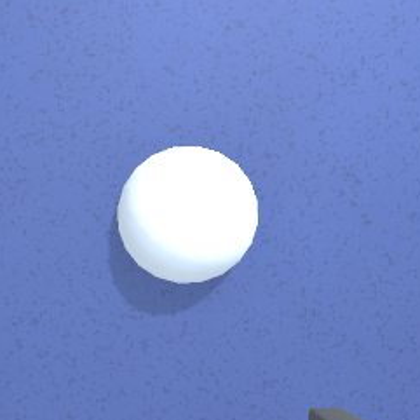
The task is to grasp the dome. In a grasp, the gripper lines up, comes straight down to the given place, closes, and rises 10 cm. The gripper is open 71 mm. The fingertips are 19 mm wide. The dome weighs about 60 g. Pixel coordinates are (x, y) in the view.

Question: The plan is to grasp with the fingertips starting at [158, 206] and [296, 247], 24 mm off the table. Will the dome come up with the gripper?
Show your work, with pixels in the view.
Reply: Way in: a finger hits the dome at [163, 199].
Answer: No
